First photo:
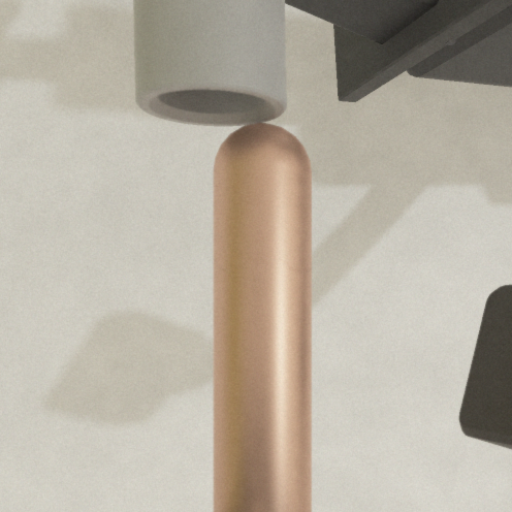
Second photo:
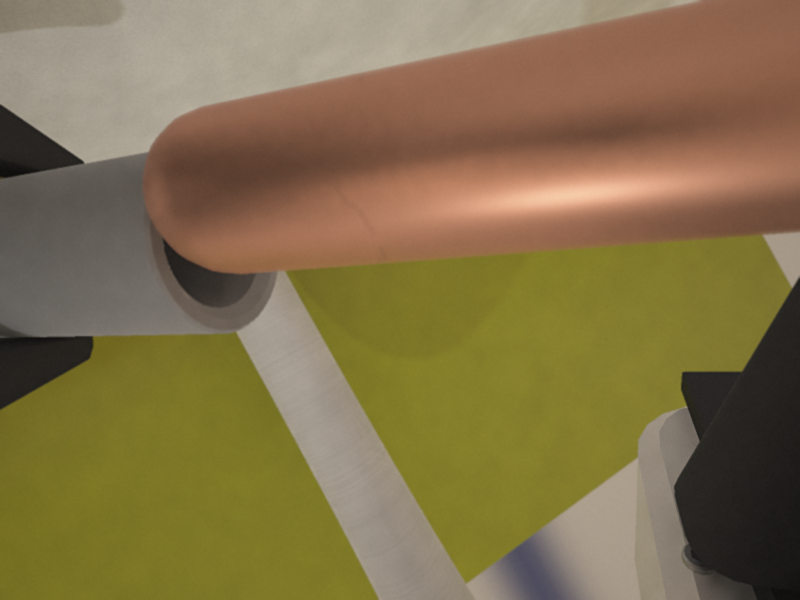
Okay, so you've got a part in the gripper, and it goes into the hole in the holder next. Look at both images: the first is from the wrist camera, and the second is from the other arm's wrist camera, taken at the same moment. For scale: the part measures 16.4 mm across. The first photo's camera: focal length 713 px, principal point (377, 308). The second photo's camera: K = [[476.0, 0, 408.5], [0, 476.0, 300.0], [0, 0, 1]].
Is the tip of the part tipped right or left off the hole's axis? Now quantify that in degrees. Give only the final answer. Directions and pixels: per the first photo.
1° right

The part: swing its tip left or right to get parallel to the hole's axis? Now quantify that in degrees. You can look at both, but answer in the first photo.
1° left

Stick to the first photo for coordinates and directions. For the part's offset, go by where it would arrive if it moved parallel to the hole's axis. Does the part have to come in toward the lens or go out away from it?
in

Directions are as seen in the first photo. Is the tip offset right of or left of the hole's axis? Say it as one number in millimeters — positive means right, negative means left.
+8.0

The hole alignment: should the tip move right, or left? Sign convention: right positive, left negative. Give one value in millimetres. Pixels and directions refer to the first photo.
-8.0

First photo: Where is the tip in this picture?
(263, 125)

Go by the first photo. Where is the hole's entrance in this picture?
(212, 108)

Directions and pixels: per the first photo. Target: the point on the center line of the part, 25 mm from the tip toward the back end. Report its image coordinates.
(263, 273)

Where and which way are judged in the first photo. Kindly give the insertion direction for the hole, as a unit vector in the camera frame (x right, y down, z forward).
[-0.02, -1.00, 0.00]

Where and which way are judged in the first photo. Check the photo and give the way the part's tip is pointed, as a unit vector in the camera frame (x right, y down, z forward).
[0.00, -1.00, 0.00]

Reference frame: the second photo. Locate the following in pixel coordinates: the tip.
(172, 201)

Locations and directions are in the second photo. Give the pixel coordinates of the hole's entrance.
(226, 240)

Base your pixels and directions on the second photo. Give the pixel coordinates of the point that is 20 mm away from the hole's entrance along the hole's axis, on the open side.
(373, 225)

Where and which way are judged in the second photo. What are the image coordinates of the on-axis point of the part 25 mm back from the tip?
(394, 170)

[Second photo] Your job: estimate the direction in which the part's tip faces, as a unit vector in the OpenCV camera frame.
[-0.95, 0.05, 0.31]

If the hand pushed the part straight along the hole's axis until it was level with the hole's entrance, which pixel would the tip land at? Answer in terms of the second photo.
(164, 202)

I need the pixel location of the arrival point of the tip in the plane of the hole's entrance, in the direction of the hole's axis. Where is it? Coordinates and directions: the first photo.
(262, 119)

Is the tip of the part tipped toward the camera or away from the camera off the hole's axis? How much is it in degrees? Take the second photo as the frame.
1° toward
